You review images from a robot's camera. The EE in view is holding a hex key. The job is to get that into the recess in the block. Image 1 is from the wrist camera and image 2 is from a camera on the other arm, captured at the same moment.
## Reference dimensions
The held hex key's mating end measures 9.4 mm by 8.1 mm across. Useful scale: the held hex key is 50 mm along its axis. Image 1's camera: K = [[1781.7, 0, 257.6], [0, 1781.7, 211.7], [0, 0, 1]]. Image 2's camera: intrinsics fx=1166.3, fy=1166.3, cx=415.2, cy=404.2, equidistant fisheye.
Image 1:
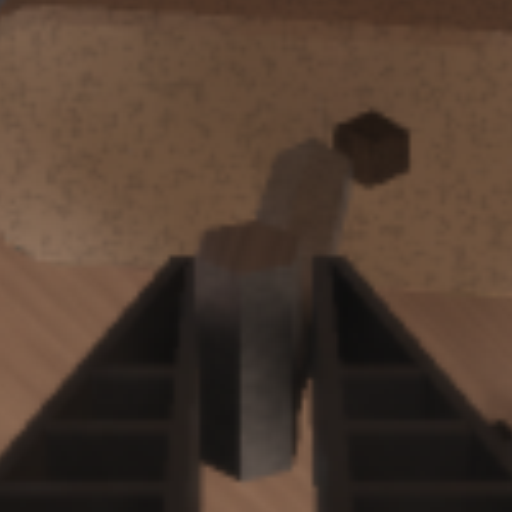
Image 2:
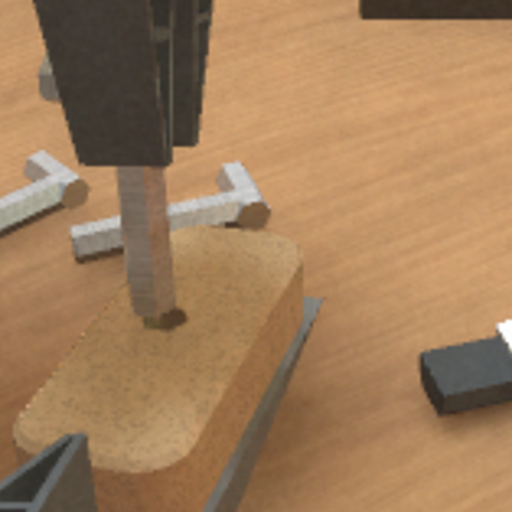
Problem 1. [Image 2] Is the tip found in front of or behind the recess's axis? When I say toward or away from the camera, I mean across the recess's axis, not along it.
in front
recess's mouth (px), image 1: [370, 149]
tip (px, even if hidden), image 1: [313, 173]
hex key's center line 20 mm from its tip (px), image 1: [288, 264]
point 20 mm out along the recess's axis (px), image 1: [358, 239]
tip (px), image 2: [153, 306]
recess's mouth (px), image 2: [164, 318]
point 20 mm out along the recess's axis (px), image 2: [158, 225]
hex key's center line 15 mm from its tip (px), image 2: [146, 235]
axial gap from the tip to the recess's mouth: 6 mm
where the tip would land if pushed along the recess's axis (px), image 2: [155, 333]
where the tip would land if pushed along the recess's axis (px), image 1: [318, 149]
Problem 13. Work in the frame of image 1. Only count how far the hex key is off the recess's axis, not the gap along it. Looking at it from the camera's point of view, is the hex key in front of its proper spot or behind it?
behind
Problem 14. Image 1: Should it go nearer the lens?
Yes
